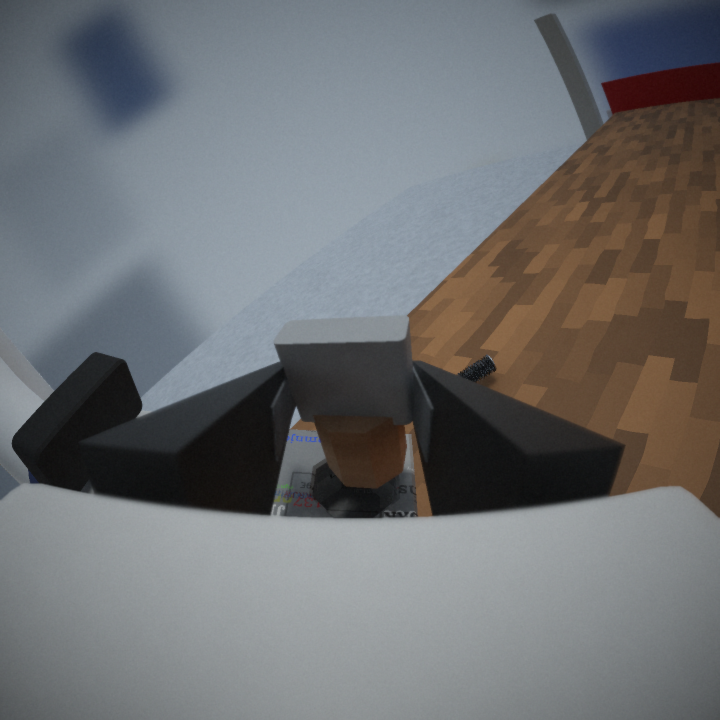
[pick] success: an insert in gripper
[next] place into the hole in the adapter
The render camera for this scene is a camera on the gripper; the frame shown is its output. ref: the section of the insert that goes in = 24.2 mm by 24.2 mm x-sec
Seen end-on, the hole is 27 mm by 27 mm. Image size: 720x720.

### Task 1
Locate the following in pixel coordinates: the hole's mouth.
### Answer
x=355, y=482
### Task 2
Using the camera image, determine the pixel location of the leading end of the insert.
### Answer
x=368, y=459
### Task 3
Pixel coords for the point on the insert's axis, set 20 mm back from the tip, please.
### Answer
x=358, y=415
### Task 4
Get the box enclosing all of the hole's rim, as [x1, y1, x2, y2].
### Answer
[312, 451, 396, 517]
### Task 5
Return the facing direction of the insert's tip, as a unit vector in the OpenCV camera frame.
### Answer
[0.16, 0.81, 0.56]
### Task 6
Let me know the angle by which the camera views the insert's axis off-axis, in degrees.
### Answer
42
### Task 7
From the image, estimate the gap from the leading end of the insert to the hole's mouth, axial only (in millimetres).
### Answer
6
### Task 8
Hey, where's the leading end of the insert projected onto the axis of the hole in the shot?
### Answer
x=355, y=471
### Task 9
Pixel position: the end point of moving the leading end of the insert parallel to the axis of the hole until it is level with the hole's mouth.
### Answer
x=368, y=470
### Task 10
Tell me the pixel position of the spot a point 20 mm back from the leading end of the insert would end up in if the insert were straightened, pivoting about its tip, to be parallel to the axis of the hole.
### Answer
x=370, y=415
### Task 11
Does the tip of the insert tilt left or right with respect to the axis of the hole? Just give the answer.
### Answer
Right
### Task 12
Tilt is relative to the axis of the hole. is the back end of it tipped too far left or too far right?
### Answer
left
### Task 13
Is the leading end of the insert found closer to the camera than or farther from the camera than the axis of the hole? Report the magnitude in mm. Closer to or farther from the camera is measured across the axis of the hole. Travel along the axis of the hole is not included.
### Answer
5 mm farther
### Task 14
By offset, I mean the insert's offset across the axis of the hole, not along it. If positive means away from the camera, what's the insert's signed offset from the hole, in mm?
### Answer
+5 mm
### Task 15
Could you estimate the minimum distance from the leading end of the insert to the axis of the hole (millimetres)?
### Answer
7
